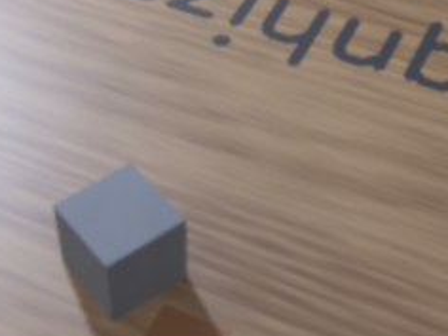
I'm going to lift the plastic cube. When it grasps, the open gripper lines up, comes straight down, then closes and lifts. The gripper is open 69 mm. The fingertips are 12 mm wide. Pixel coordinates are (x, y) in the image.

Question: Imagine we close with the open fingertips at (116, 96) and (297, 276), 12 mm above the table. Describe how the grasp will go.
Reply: The fingers miss it, and close on air.
